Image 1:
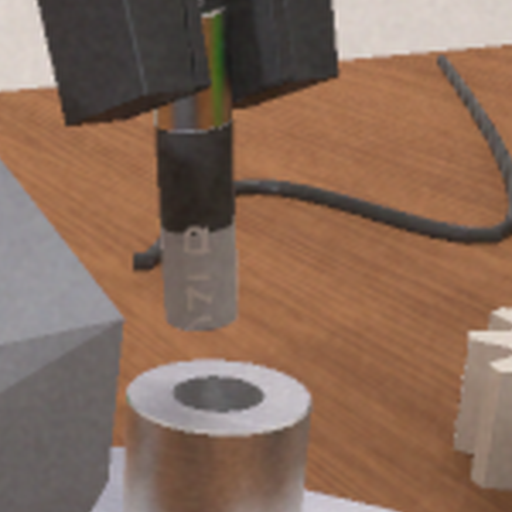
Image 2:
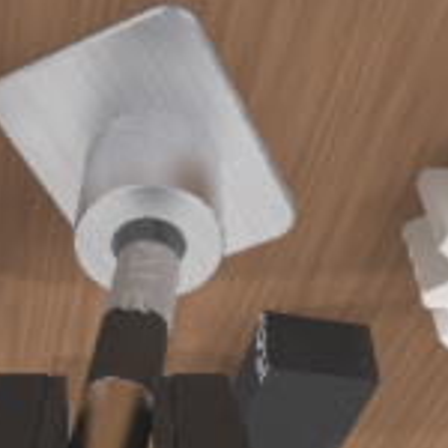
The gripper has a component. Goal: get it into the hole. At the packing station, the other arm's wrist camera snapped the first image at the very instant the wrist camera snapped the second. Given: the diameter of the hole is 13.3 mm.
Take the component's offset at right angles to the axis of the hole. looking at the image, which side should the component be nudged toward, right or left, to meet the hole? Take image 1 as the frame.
right
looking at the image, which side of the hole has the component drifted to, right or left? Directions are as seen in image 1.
left
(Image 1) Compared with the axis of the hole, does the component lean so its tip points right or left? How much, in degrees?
Right, 5 degrees
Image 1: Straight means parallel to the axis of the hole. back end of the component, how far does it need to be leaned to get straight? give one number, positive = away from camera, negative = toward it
+4°
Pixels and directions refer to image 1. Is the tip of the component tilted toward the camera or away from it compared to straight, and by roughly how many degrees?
Away from the camera, 4°
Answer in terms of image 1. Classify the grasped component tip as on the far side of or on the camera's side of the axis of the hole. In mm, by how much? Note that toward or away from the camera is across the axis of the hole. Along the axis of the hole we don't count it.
Far side, 4.2 mm
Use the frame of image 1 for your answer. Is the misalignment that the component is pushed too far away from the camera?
Yes
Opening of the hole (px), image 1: (218, 393)
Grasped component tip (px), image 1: (201, 318)
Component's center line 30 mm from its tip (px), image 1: (193, 114)
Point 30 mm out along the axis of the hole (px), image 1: (230, 191)
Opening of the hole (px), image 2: (148, 246)
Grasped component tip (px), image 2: (149, 263)
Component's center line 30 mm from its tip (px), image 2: (117, 407)
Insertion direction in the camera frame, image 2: [0.05, -0.61, 0.79]
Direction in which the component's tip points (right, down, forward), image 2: [0.16, -0.60, 0.78]
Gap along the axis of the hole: 10.1 mm
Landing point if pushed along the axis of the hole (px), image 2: (151, 224)
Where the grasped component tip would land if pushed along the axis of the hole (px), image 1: (198, 381)
